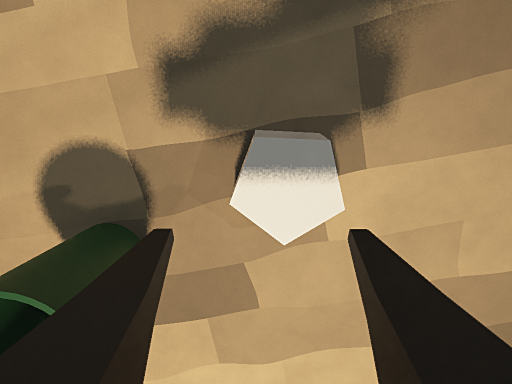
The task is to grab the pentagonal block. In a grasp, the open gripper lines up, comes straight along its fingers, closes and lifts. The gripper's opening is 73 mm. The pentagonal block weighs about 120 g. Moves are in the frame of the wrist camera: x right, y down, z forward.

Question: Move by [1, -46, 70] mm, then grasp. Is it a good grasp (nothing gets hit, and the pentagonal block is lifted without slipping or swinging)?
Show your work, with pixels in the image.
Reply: Open fingertips: [201, 146] and [319, 146]
Their height above the table: 30 mm
Way in: a finger hits the pentagonal block at [328, 158].
Answer: No.
